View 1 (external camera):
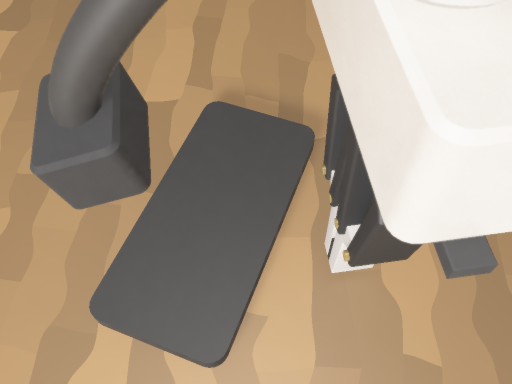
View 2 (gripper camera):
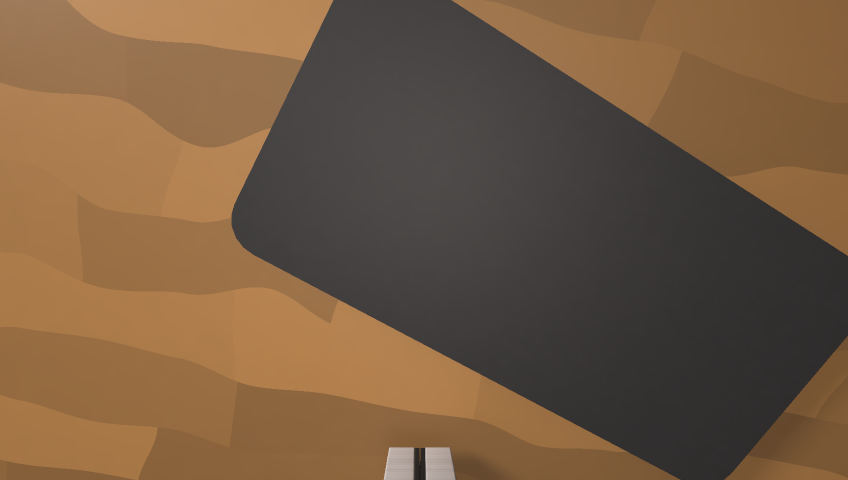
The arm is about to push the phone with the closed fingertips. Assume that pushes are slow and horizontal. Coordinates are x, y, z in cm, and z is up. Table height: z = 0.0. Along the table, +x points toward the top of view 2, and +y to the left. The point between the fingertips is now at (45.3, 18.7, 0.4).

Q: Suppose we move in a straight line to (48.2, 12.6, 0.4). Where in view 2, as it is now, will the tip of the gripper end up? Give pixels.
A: (646, 383)

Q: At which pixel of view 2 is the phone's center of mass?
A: (557, 256)

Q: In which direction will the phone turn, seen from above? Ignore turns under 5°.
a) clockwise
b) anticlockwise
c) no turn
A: b
